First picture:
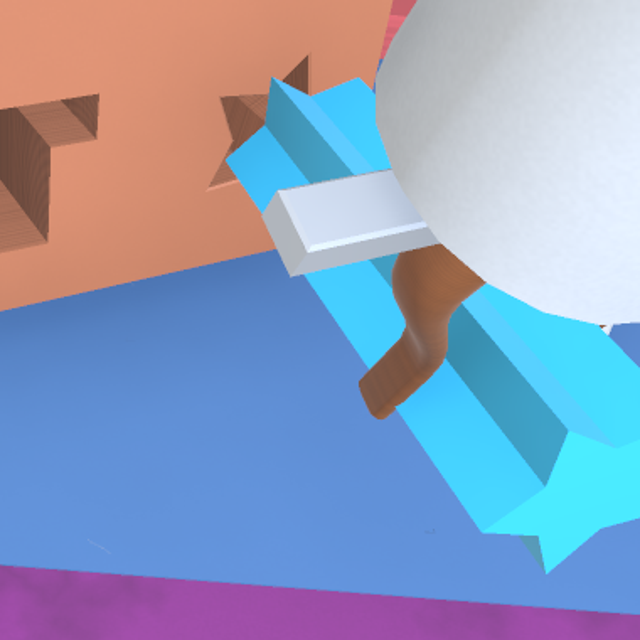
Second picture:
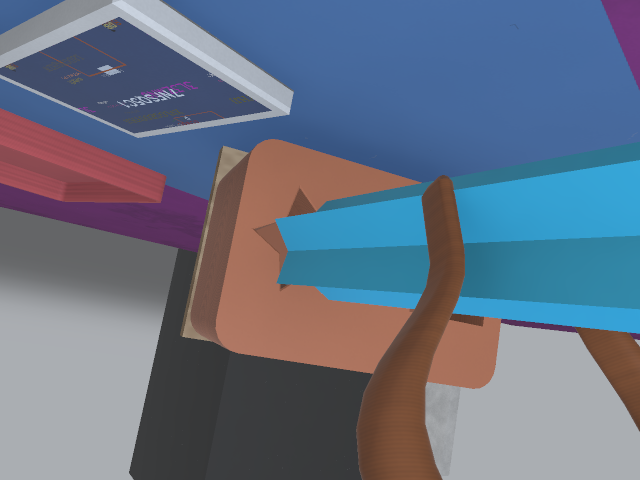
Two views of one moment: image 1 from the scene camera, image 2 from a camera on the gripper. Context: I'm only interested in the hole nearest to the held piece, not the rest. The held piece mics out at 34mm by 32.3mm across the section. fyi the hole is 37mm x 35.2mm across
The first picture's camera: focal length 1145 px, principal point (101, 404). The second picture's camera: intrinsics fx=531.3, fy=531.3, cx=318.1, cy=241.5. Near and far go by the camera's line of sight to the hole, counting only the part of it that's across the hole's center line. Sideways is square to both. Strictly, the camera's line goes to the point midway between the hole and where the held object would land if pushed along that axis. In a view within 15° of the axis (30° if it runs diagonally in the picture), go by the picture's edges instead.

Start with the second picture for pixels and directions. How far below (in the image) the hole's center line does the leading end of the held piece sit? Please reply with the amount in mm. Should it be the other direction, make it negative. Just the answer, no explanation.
+4
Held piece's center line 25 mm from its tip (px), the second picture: (356, 248)

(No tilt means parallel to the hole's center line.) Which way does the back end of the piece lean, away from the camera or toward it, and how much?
Away from the camera, 9 degrees.

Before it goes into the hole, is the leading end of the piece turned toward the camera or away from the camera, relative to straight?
toward
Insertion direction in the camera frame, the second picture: [-0.37, 0.08, 0.93]
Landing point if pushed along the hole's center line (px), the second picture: (303, 252)
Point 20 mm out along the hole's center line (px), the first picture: (320, 175)

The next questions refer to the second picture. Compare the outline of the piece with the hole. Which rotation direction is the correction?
Counterclockwise
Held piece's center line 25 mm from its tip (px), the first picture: (345, 193)
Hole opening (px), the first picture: (273, 134)

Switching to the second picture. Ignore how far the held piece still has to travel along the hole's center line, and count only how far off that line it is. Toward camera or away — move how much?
2 mm away from the camera.

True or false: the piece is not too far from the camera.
True
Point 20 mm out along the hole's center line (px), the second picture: (327, 236)
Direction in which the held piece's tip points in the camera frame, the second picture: [-0.52, 0.04, 0.85]
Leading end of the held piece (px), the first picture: (299, 137)
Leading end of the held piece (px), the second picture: (313, 250)
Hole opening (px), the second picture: (306, 241)
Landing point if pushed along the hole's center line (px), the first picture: (277, 118)

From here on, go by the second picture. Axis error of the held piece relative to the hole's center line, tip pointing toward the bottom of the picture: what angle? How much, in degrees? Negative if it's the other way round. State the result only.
-4

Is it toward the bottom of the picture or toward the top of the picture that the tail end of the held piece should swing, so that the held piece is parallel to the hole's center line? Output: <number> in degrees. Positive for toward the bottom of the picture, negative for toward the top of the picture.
-4
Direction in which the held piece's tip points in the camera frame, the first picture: [-0.26, -0.64, 0.72]

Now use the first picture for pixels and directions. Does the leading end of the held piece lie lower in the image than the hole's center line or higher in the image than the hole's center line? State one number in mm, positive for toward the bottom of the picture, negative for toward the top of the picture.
-3

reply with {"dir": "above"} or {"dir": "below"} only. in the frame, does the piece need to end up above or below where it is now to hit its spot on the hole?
{"dir": "below"}
